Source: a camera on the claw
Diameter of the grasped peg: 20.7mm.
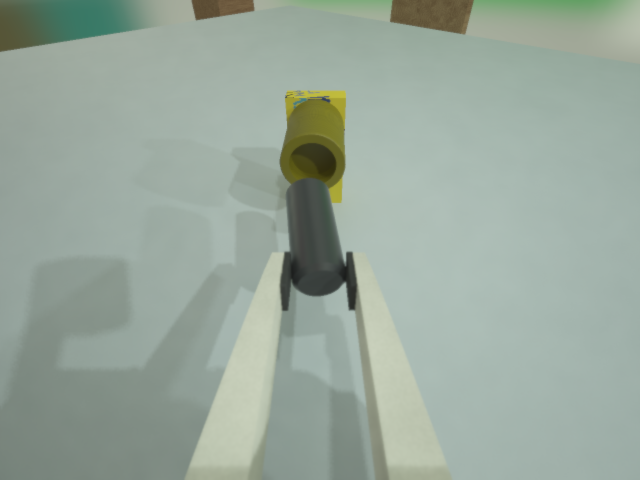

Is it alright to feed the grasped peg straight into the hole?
Not yet. Swing the grasped peg's tail end 9 degrees left and 4 degrees closer to the camera, pivoting on its tip. Shift the grasped peg 1.3 mm right and 6.0 mm closer to the camera. Then push it straight in.
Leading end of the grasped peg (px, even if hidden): [307, 193]
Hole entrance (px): [312, 165]
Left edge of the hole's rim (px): [288, 162]
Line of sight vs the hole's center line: 30 degrees
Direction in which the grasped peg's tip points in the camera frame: [-0.12, -0.74, 0.66]
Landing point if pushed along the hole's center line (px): [309, 175]
